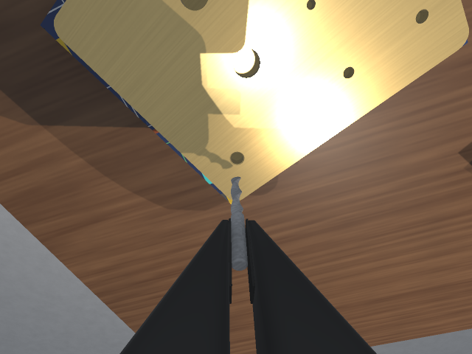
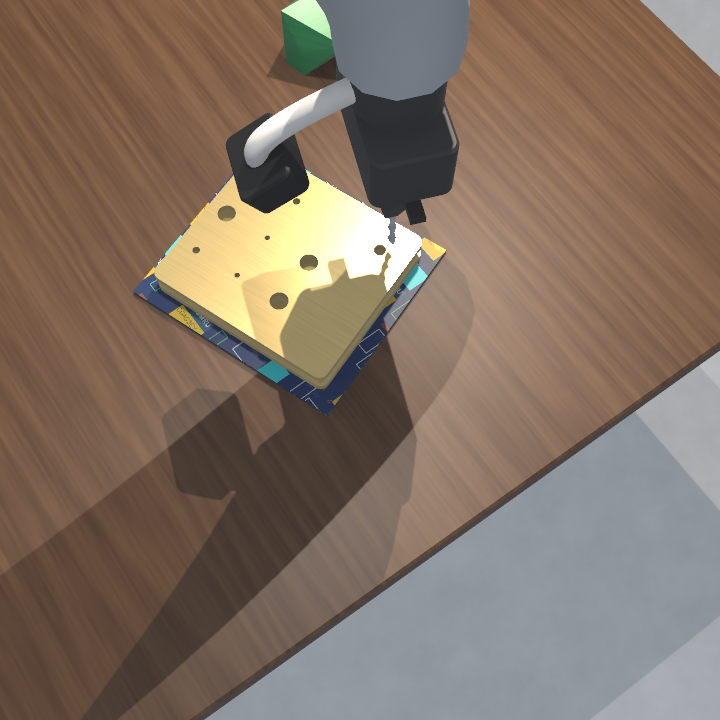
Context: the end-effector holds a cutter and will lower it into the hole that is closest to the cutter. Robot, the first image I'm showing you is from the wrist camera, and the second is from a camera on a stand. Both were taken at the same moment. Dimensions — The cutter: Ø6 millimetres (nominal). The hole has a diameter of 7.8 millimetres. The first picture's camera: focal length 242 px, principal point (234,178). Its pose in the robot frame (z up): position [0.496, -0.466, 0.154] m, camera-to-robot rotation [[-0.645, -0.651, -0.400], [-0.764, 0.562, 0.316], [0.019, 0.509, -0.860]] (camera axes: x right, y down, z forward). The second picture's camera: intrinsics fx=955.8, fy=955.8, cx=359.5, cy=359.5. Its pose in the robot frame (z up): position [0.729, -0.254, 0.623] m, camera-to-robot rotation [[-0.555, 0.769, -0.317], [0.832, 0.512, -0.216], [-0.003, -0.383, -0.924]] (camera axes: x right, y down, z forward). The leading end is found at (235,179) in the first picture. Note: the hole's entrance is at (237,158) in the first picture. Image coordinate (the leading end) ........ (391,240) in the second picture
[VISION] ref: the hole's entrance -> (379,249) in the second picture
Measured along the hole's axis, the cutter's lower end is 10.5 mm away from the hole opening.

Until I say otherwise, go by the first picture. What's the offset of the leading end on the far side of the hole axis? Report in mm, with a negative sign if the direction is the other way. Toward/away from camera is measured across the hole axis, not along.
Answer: 8.0
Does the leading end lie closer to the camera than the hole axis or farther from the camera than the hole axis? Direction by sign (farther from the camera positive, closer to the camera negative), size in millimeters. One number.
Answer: 8.0
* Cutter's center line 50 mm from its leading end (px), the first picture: (238,241)
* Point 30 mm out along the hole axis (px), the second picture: (380,228)
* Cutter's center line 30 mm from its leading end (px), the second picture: (391,219)
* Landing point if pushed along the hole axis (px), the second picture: (391,248)
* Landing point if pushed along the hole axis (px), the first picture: (235,170)
